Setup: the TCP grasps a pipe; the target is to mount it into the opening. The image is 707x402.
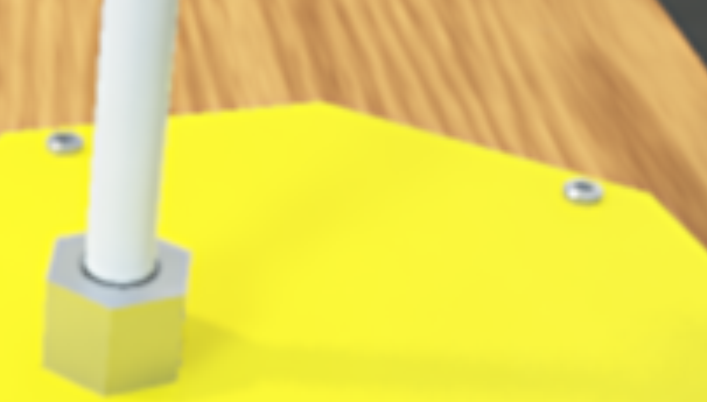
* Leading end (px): [120, 264]
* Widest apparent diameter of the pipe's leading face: 68 px
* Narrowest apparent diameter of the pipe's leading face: 36 px
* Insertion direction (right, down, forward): [0.00, 0.81, 0.58]
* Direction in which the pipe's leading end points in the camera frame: [-0.01, 0.81, 0.59]
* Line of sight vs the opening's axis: 58°
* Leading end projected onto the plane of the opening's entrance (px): [120, 265]
